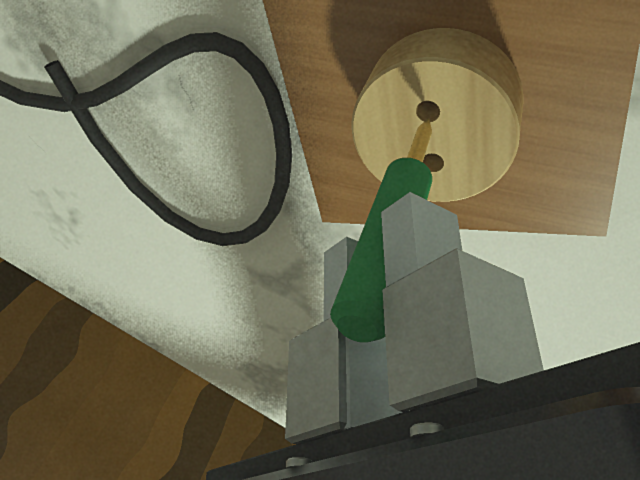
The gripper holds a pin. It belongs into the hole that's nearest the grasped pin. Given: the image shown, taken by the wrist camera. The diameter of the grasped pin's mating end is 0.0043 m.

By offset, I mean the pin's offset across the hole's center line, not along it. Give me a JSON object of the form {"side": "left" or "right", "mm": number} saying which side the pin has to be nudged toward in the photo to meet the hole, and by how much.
{"side": "left", "mm": 1}
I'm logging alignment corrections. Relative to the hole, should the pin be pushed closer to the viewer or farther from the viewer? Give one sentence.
It should be pushed closer to the viewer.
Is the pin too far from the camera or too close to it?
Too far from the camera, by 1 mm.
